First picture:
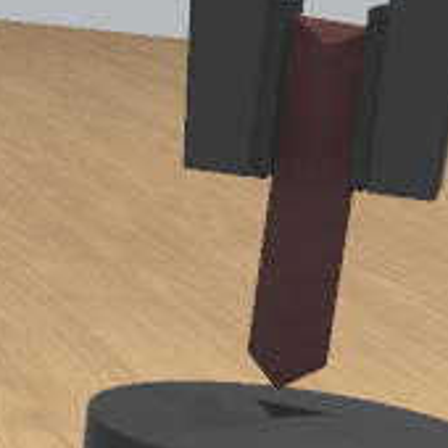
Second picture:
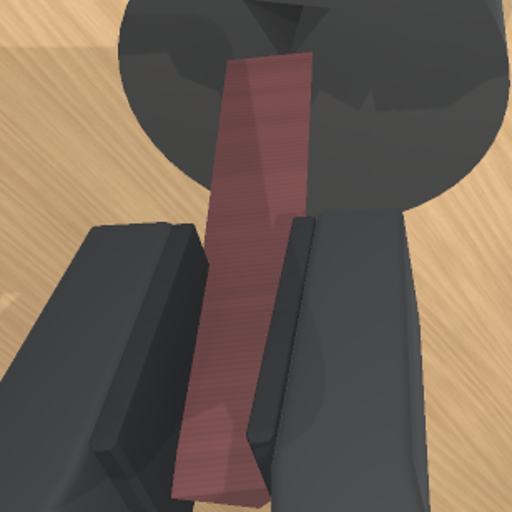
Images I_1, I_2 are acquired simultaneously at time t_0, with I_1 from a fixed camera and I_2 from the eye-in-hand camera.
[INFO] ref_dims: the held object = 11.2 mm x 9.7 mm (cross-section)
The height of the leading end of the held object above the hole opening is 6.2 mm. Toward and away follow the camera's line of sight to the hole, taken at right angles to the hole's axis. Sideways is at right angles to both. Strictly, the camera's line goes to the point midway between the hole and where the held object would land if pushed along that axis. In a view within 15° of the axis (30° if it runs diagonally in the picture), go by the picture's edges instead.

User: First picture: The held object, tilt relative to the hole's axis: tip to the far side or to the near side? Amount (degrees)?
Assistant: far side, 17°
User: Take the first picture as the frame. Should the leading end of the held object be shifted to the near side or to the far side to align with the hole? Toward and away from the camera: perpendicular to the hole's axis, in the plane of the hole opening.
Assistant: far side
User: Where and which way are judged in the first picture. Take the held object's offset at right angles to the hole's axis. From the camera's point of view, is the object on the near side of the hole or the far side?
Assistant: The near side.
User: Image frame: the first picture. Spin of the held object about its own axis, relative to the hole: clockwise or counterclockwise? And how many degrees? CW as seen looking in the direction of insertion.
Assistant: counterclockwise, 11°
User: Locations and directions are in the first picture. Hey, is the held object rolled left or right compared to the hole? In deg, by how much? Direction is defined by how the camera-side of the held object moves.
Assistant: right, 11°
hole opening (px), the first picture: [287, 410]
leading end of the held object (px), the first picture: [283, 369]
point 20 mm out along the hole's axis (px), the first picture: [304, 267]
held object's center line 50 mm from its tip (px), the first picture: [332, 30]
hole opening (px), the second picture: [286, 24]
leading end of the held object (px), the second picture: [275, 70]
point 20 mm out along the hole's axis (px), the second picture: [257, 117]
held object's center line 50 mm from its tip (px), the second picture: [242, 494]
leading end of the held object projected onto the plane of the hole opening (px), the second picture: [283, 44]
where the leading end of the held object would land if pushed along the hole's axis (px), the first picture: [278, 413]
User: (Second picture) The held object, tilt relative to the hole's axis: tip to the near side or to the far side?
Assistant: near side
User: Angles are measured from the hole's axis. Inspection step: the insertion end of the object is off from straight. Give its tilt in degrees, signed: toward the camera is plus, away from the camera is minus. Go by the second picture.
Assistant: 15°
